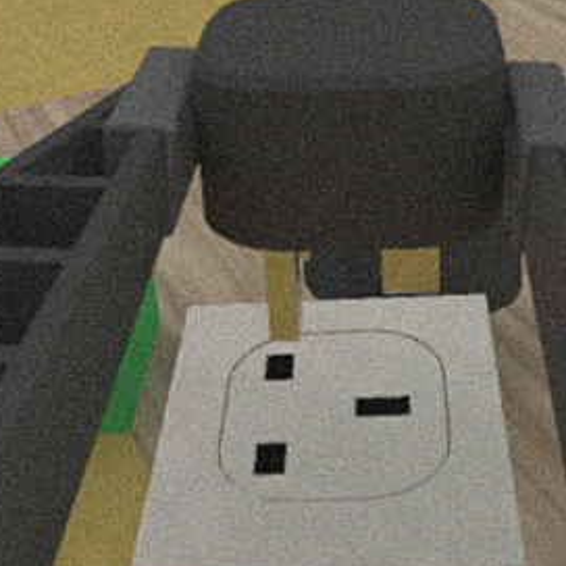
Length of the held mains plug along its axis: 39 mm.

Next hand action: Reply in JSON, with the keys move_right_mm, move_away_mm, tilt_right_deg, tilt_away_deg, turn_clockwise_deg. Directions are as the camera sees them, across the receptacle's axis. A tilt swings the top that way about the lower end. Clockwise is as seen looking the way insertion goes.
{"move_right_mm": -4.8, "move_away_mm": 6.1, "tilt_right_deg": -1, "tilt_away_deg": -3, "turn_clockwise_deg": -1}
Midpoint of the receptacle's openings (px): [335, 408]
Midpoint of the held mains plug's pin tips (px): [358, 288]
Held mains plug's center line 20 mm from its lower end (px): [353, 162]
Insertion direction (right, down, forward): [0.05, 0.89, 0.46]
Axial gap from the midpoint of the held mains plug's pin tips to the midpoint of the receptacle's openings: 27 mm
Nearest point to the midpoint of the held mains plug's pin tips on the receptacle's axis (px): [324, 267]
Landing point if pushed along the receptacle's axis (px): [367, 431]
